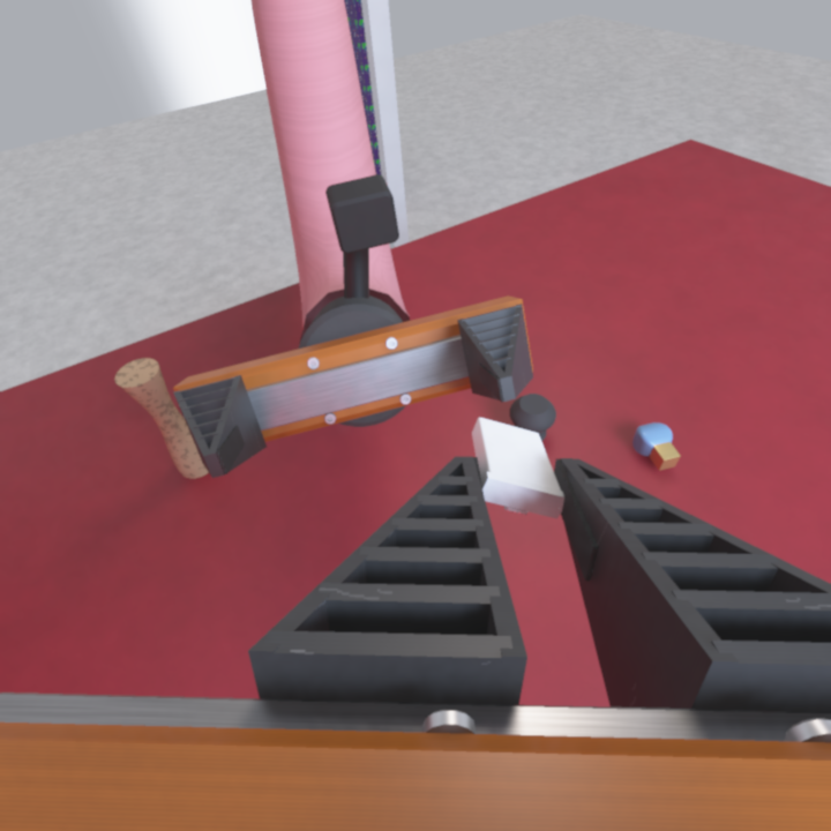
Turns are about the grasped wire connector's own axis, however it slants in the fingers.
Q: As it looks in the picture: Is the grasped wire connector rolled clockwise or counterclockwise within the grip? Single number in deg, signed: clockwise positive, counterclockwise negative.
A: 16
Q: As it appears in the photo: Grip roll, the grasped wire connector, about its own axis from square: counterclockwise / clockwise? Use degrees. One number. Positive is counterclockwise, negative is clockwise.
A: -16
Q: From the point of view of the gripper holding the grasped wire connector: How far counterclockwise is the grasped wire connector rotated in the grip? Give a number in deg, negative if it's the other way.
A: -16
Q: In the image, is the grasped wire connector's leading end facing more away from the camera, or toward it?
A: away
